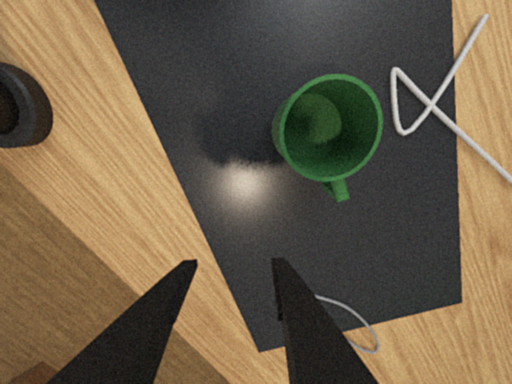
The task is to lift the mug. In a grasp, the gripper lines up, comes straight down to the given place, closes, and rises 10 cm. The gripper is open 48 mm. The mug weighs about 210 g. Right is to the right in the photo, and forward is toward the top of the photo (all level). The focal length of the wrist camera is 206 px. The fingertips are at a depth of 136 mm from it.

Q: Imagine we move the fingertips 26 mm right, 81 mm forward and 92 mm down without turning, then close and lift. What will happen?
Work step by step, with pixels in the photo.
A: Open fingertips: (243, 130) and (292, 129)
Their height above the table: 46 mm
Way in: clear.
The fingers overlap it by 34 mm from their tips.
Width at the pads: 3 mm
Once gripped, the pads press on it head-on.
Weight: about 210 g
Center of mass: (316, 135), 43 mm horizontally from the middle of where it's gripped
The pads can hold that.
Answer: It's held firmly, and lifts cleanly.

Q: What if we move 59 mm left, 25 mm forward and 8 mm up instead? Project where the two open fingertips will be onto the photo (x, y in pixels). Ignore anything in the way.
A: (90, 234) and (172, 233)

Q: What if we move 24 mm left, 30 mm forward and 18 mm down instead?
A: (166, 209) and (235, 207)

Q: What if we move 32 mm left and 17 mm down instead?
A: (160, 248) and (225, 246)
